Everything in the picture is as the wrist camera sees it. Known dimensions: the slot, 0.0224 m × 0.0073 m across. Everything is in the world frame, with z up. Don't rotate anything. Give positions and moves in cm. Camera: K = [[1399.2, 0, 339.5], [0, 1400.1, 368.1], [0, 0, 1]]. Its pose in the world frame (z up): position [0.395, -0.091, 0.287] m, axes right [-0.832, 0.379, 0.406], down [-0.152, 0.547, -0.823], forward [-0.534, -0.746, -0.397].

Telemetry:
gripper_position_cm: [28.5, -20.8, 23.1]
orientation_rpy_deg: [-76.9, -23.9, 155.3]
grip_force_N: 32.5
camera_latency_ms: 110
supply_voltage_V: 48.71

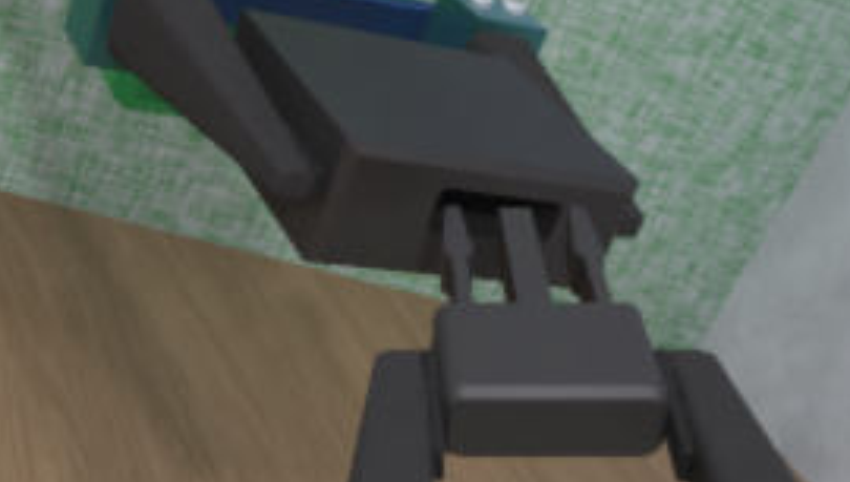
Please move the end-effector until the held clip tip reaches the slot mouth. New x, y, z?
[27.9, -22.0, 22.8]
